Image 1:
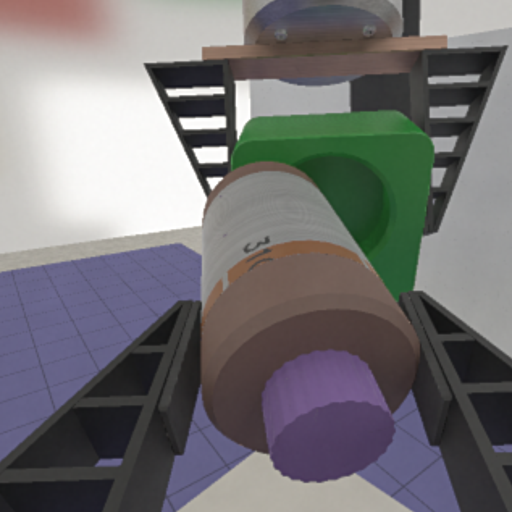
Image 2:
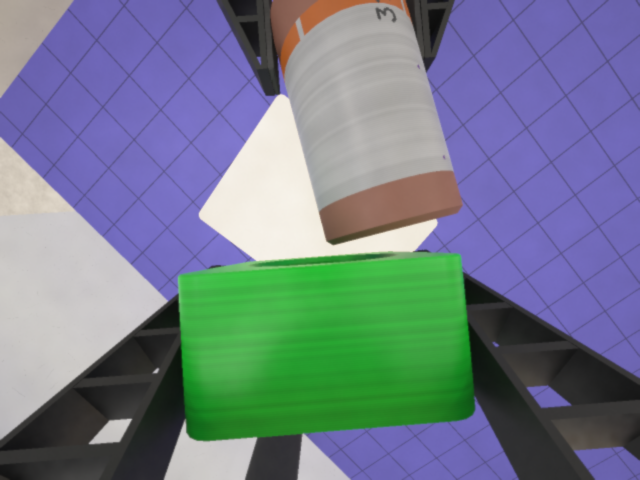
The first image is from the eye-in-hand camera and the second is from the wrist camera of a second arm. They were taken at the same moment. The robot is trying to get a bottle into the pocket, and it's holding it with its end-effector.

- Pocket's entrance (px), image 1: [328, 219]
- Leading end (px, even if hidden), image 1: [265, 221]
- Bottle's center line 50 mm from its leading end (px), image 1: [289, 299]
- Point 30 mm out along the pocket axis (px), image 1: [336, 258]
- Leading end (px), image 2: [391, 230]
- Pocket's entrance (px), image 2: [322, 259]
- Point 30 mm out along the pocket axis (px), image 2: [316, 178]
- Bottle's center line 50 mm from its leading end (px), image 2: [354, 94]
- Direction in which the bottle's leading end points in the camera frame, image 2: [0.25, 0.97, -0.04]
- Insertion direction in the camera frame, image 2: [0.07, 1.00, -0.04]
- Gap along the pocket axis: 8.3 mm
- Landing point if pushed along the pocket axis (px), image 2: [393, 254]
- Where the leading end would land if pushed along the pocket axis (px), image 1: [266, 212]
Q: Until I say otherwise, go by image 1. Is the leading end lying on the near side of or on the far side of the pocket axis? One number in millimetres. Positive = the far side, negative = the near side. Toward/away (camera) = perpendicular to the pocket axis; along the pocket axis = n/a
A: -4.6
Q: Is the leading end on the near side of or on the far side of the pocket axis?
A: Near side
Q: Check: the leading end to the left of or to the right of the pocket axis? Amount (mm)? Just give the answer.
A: Left, 24.4 mm
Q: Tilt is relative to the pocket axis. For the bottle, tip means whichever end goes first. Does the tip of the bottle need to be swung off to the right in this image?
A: Yes.
